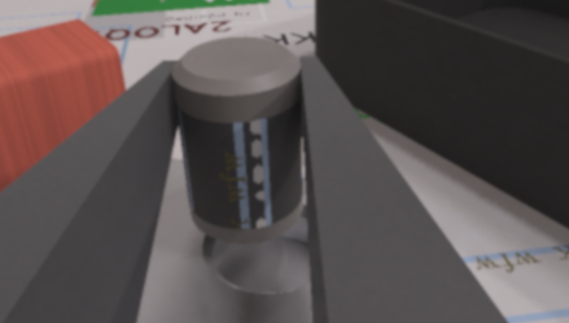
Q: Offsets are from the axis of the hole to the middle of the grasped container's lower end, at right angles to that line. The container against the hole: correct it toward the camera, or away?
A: toward the camera
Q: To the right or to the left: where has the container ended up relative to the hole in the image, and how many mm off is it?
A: To the left, 4.7 mm
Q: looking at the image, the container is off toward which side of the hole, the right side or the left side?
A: the left side
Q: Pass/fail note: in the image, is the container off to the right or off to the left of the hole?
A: Off to the left
